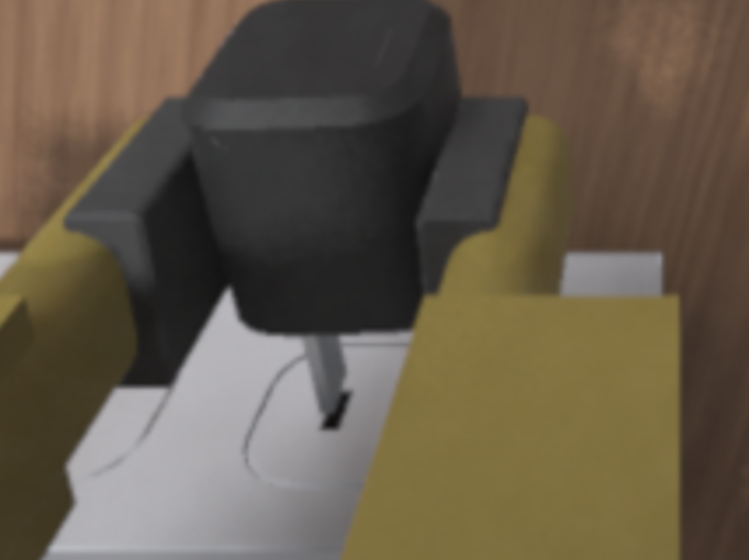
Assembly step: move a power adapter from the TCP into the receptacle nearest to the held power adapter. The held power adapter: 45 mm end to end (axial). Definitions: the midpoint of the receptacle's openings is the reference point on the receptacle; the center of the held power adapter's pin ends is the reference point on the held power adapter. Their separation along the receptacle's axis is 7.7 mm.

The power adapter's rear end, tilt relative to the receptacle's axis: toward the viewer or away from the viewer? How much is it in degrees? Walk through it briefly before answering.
Tip at [391, 393]
30 mm back along its center line: [346, 170]
If it were straight, that would be at [364, 157]
The difference has a component of 9.7 px toward the viewer
At about 4.76 px/mm, that's 9.7 / 4.76 = 2.0 mm
Its rear end leans asin(2.0 / 30) = 4° that way, so its tip points away from the viewer
Answer: 4 deg toward
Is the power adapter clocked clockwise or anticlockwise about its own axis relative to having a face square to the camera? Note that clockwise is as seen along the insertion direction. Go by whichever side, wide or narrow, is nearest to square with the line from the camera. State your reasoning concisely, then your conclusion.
Across its tip, its midline runs from [327, 395] to [454, 391]
Square to the camera, that would run from [326, 411] to [454, 376]
So it's rolled about 20° clockwise
Answer: clockwise
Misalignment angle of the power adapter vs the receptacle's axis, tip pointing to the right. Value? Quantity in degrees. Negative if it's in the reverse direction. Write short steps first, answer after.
Tip at [391, 393]
30 mm back along its center line: [346, 170]
If it were straight, that would be at [364, 157]
The difference has a component of 19.5 px to the left
At about 10.26 px/mm, that's 19.5 / 10.26 = 1.9 mm
Its rear end leans asin(1.9 / 30) = 4° that way, so its tip points to the right
Answer: +4
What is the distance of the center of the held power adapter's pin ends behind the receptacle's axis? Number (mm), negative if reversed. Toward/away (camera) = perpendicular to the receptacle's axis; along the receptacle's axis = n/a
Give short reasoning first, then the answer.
Tip at [391, 393], receptacle at [390, 409]
Gap along the axis ≈ 7.7 mm
Pushed straight in, it lands at [397, 447]
Its miss has a component of 39.1 px toward the viewer
Scale that way ≈ 5.78 px/mm
Offset = 39.1 / 5.78 = 6.8 mm
Answer: -6.8
